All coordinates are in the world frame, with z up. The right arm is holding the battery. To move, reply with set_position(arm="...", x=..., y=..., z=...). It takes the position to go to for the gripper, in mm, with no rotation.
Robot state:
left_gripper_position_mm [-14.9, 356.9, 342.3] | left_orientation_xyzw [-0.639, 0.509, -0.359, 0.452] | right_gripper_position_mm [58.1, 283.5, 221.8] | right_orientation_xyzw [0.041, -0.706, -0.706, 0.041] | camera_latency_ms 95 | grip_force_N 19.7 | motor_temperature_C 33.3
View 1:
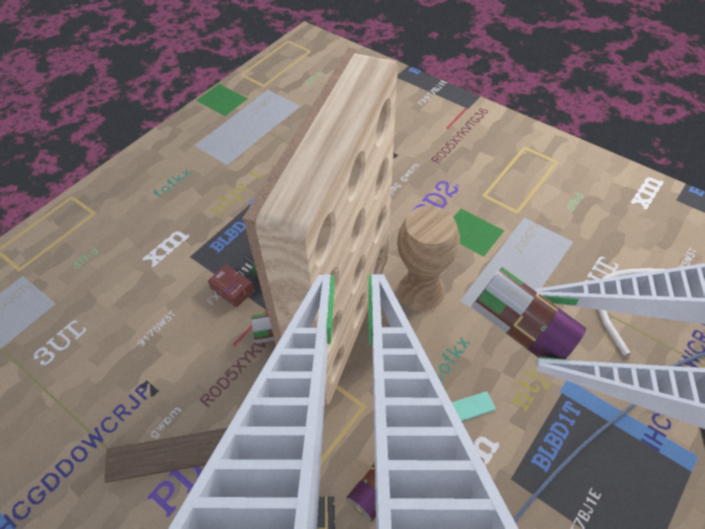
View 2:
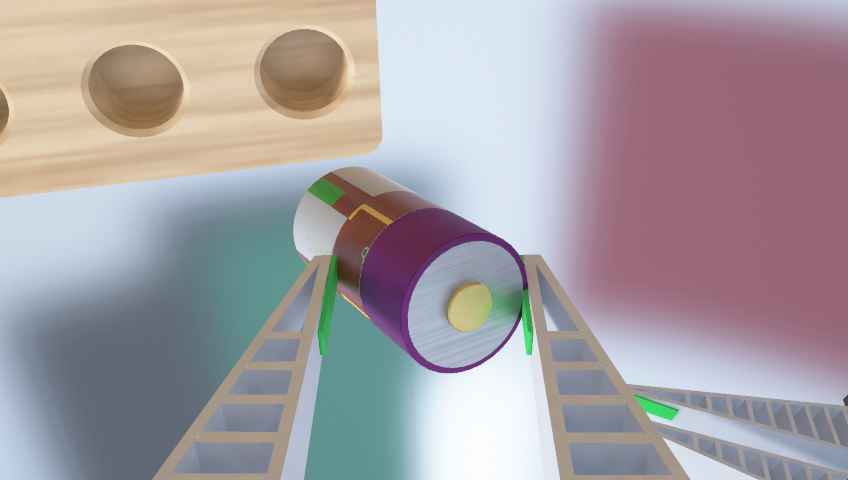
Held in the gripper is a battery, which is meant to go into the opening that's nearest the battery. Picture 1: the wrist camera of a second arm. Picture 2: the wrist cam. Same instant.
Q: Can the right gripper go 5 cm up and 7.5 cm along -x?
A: set_position(arm="right", x=-16.9, y=283.5, z=271.8)
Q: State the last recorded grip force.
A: 19.7 N
